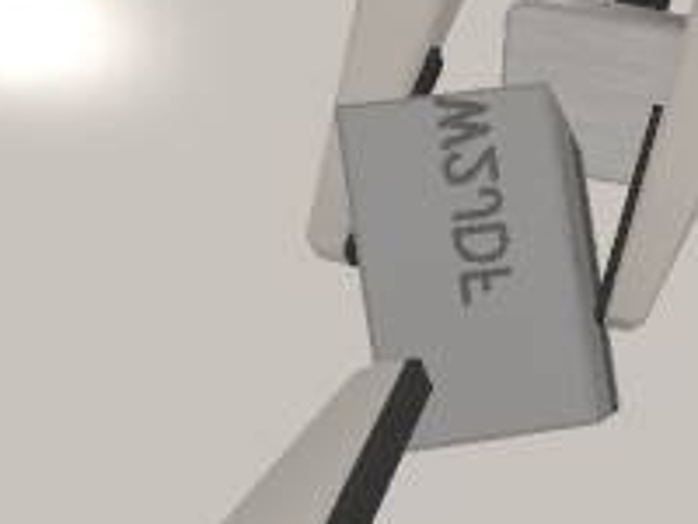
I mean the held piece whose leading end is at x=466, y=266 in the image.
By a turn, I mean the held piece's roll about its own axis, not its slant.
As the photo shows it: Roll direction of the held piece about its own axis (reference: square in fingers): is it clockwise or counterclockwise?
Counterclockwise

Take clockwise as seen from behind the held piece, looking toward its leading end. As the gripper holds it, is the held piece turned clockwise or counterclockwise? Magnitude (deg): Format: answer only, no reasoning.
22 deg clockwise

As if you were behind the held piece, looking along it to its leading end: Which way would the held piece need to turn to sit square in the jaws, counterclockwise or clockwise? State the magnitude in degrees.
22 deg counterclockwise

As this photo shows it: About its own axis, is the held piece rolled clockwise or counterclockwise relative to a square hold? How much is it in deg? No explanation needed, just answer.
22 deg counterclockwise
